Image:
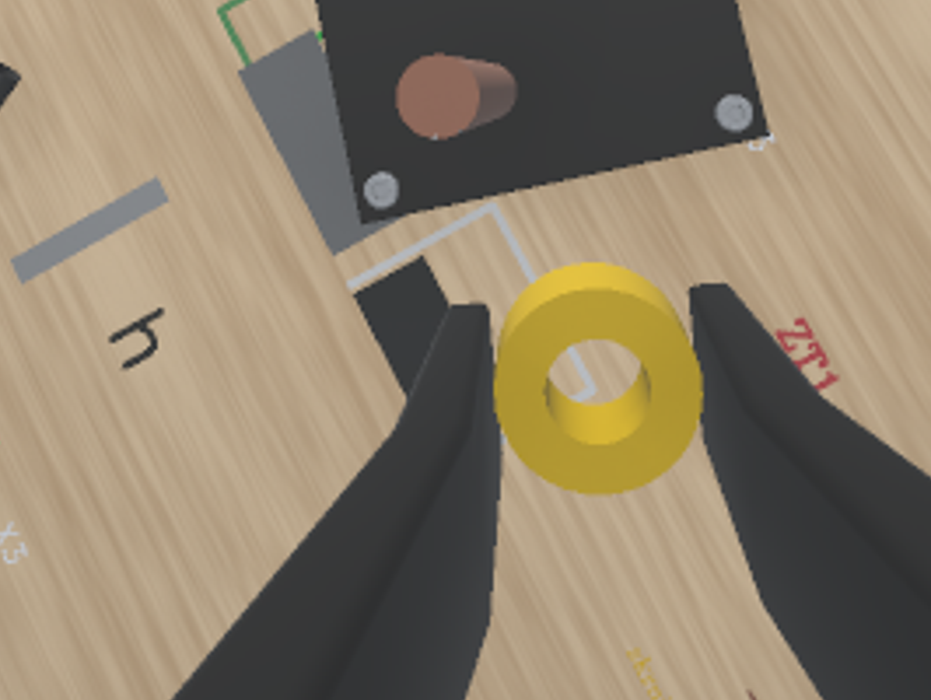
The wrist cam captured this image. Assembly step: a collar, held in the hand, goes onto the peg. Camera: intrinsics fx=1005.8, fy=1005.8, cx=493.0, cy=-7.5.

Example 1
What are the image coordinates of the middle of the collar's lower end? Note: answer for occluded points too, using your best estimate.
(592, 356)
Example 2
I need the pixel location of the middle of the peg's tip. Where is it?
(437, 96)
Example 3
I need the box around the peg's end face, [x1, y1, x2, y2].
[396, 54, 479, 138]
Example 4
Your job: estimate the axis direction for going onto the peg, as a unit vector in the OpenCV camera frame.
[0.10, 0.09, 0.99]
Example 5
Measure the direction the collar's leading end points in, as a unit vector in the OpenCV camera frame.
[0.04, -0.02, 1.00]
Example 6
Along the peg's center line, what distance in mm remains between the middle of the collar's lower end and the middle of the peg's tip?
Hard to tell when looking along the axis: roughly 3 to 17 mm. A look from the side would help.
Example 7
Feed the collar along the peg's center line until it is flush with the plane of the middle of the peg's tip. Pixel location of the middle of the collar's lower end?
(592, 338)
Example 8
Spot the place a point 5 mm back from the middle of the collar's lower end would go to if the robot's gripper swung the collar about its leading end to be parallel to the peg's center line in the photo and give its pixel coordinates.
(592, 369)
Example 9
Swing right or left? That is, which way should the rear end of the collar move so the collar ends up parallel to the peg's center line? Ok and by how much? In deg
left, 3°
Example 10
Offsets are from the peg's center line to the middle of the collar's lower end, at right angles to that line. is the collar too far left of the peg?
no
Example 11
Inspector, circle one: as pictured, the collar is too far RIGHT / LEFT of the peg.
Right
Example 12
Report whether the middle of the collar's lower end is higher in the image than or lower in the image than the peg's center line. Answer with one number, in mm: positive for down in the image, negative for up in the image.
29
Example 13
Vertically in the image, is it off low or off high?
Low
